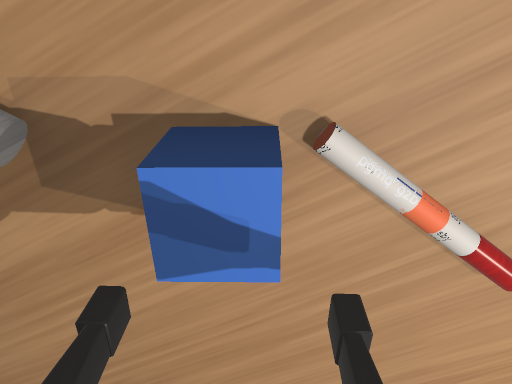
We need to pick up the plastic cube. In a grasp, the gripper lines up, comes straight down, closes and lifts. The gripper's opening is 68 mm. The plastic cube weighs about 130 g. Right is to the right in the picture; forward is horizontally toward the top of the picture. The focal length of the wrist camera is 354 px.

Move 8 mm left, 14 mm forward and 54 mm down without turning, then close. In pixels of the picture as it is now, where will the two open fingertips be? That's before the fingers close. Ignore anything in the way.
(147, 194) and (294, 199)

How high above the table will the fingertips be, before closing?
26 mm

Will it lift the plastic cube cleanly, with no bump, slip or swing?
Yes

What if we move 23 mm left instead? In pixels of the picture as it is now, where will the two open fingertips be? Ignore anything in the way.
(62, 300) and (260, 307)

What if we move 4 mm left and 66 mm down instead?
(165, 207) and (299, 211)
